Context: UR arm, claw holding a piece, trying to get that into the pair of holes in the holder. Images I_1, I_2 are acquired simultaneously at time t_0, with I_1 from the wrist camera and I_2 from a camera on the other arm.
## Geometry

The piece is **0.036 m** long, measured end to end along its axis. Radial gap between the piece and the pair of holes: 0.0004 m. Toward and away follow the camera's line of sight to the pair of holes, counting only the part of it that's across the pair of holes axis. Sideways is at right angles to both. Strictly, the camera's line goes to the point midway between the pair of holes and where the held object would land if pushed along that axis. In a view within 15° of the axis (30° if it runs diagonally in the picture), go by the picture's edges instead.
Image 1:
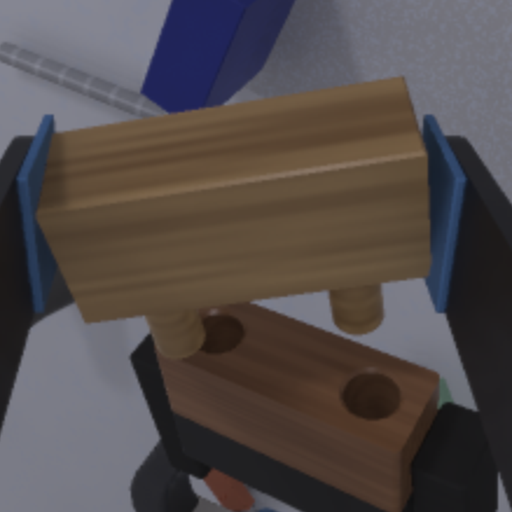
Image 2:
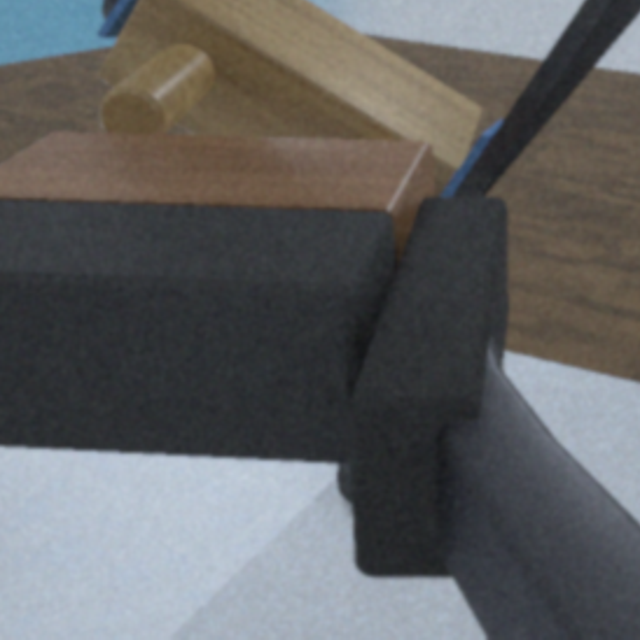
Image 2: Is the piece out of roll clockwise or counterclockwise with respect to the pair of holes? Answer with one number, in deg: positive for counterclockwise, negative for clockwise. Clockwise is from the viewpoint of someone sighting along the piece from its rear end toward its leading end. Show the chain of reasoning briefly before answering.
Across its leading end, its midline runs from [100, 102] to [362, 257]
Matched to the pair of holes, that would run from [85, 178] to [382, 184]
So it's rolled about 33° counterclockwise
=> 33

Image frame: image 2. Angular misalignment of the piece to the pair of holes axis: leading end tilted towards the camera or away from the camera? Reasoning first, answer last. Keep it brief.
Leading end at [232, 181]
30 mm back along its center line: [314, 80]
If it were straight, that would be at [320, 93]
The difference has a component of 6.3 px towards the camera
At about 6.71 px/mm, that's 6.3 / 6.71 = 0.9 mm
Its rear end leans asin(0.9 / 30) = 2° that way, so its leading end points away from the camera
=> Away

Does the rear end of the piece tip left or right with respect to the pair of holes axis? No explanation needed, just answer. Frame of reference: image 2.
Left

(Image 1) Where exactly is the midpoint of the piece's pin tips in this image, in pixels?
[268, 329]

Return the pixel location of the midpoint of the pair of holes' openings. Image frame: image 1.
[291, 360]

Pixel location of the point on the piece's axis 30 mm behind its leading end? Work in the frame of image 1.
[232, 176]

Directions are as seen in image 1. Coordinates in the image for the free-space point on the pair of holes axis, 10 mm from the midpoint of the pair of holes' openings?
[285, 315]

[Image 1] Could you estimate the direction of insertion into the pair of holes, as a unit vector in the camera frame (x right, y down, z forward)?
[0.13, 0.74, 0.66]

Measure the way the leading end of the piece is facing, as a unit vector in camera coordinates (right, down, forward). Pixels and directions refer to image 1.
[0.19, 0.71, 0.68]

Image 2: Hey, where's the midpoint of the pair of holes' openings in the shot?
[241, 203]

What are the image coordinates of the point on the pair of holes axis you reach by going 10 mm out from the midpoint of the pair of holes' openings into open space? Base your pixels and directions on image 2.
[276, 166]

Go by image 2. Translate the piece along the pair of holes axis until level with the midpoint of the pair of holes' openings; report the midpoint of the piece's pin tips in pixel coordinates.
[211, 202]

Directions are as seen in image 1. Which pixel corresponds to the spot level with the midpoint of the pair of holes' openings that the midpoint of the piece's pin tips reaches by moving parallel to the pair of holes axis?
[272, 353]
